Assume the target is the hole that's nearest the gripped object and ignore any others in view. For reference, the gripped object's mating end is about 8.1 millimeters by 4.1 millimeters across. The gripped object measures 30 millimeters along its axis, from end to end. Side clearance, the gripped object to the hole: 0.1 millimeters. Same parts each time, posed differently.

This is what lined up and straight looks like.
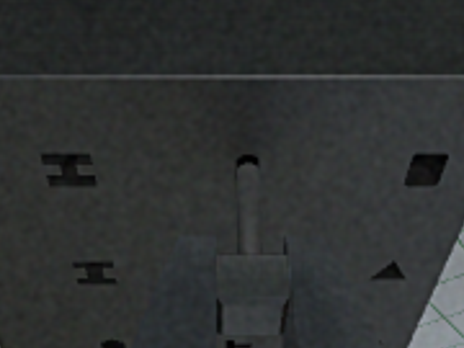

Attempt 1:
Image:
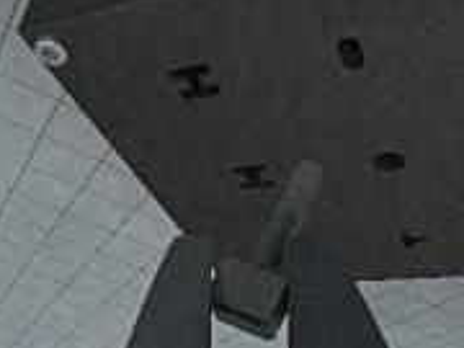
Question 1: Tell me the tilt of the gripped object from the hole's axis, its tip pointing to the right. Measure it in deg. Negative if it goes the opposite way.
17
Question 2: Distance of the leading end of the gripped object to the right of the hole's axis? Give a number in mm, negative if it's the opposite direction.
-4.6
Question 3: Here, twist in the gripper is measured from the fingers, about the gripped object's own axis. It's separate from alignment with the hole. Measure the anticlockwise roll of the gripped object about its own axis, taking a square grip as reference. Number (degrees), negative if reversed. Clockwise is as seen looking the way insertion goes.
11
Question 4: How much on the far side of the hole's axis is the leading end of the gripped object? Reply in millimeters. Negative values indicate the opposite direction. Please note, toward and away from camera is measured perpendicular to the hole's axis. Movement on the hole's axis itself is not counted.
1.9
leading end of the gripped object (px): (311, 171)
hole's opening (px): (350, 53)
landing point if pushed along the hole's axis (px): (325, 59)

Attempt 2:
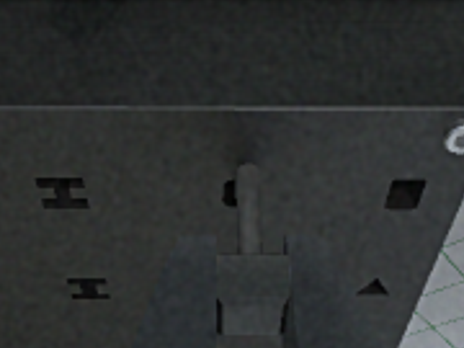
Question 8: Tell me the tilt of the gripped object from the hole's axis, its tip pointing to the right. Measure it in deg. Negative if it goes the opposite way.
0
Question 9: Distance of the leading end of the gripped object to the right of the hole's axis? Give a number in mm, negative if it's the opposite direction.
2.7
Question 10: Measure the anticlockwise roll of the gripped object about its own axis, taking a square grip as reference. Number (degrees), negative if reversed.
0
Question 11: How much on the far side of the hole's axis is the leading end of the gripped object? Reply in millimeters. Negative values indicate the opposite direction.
-6.7
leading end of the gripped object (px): (247, 179)
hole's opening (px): (233, 194)
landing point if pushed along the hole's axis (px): (247, 170)

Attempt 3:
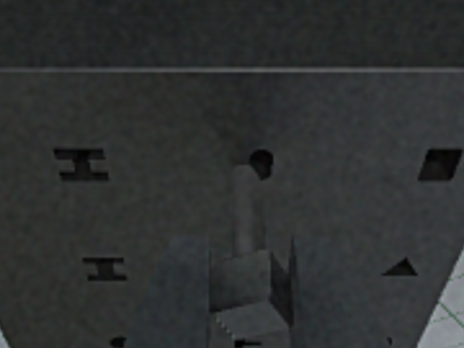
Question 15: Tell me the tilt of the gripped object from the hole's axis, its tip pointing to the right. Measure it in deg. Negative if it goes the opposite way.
0
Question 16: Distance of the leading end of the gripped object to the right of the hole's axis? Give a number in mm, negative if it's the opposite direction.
-2.5
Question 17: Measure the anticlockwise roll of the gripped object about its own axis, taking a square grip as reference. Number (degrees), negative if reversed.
25
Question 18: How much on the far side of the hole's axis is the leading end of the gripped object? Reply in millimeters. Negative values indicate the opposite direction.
0.8
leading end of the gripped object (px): (247, 179)
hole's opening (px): (260, 165)
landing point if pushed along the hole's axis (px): (247, 168)
